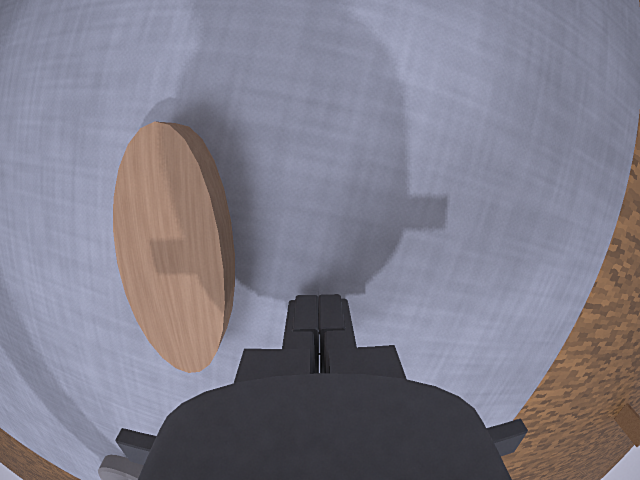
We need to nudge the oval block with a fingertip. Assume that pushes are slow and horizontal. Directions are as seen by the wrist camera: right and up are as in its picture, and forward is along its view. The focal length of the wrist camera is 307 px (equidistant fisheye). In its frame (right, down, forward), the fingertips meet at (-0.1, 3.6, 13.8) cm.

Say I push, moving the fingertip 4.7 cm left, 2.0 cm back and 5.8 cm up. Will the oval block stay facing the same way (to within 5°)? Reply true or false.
false

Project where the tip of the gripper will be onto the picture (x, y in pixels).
(203, 188)
